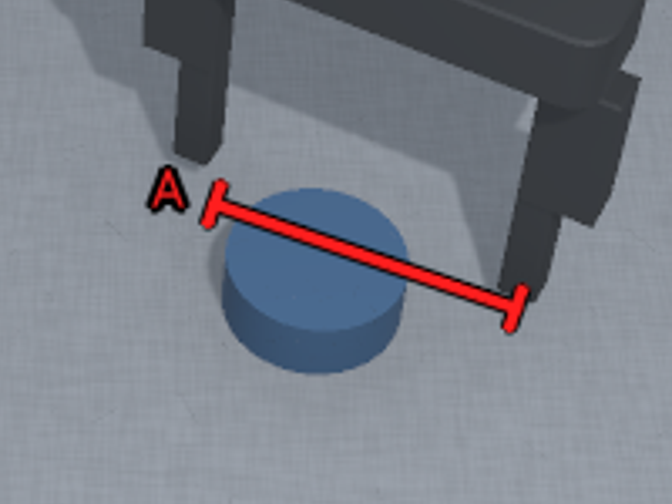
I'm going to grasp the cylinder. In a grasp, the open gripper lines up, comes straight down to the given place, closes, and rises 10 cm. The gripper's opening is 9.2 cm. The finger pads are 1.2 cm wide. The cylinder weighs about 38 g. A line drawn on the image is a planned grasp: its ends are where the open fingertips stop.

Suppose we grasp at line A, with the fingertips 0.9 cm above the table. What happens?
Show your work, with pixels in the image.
Open fingertips: (214, 204) and (515, 308)
Way in: clear.
The fingers overlap it by 1.1 cm from their tips.
They meet a corner or a slope.
That's too steep for friction to hold.
Answer: It slips out of the fingers as they lift.
